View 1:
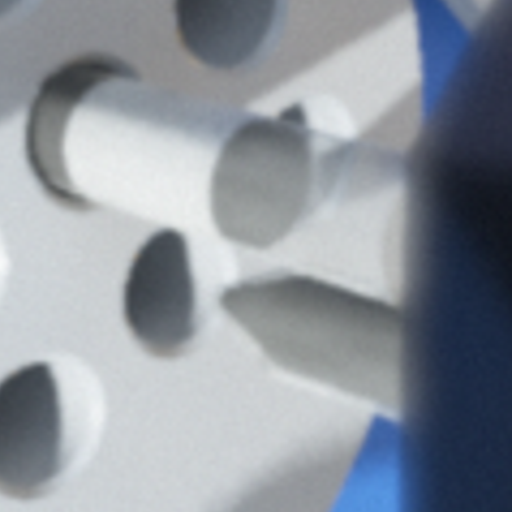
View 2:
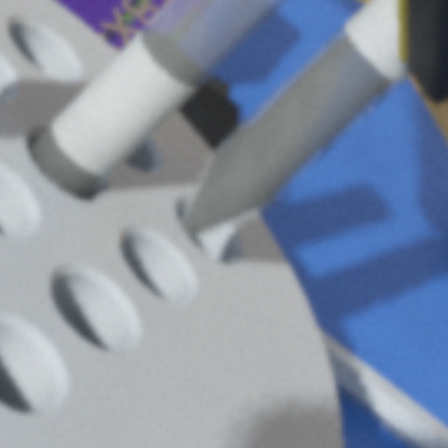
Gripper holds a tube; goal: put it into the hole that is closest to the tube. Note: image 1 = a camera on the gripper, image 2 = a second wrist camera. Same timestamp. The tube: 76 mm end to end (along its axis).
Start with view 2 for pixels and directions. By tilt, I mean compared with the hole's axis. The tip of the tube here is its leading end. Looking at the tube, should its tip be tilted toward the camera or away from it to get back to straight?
away
